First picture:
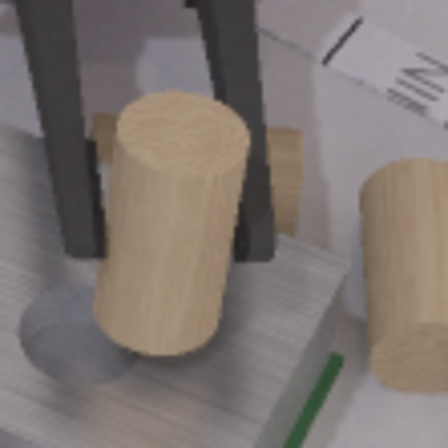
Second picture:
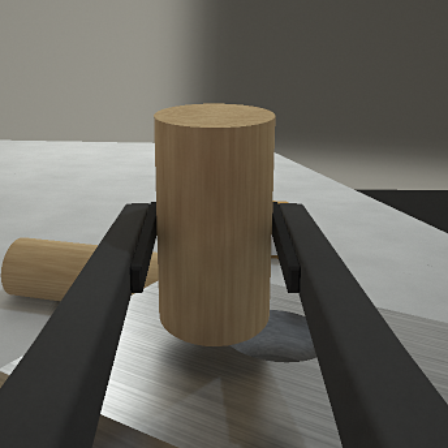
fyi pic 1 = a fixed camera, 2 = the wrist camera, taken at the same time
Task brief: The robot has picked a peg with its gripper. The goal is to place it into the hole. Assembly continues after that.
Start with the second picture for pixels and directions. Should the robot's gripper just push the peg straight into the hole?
No. Swing the peg's rear end 9° to the far side, pivoting on its bottom. Move the peg 16.0 mm right and 3.1 mm to the far side. Then push it straight in.
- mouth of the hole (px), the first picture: [81, 334]
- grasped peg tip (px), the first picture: [156, 311]
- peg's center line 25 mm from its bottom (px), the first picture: [169, 226]
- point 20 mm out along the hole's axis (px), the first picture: [88, 278]
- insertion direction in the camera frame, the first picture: [-0.07, 0.63, 0.78]
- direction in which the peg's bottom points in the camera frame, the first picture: [-0.10, 0.74, 0.67]
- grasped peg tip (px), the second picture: [214, 311]
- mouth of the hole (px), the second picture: [276, 333]
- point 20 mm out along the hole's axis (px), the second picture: [279, 257]
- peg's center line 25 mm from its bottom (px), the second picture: [214, 219]
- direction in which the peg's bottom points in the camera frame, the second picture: [0.00, 0.97, 0.23]
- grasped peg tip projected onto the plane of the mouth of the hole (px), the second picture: [213, 334]
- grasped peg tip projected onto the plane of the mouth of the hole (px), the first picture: [153, 328]
